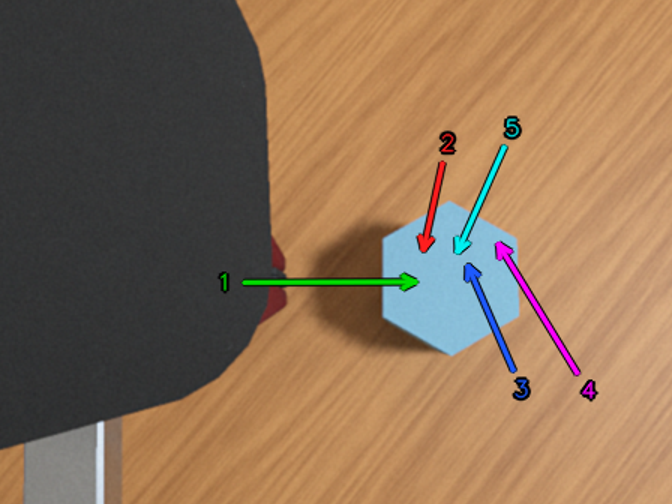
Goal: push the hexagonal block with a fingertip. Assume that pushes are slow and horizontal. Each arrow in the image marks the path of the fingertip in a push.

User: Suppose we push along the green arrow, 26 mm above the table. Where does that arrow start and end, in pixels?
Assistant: From [244, 282] to [415, 281]

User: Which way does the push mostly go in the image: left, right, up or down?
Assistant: right

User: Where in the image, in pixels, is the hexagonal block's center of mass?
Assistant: [444, 284]

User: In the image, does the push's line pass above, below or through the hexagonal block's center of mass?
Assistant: Through it

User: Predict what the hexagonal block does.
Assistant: It slides along with almost no turn.
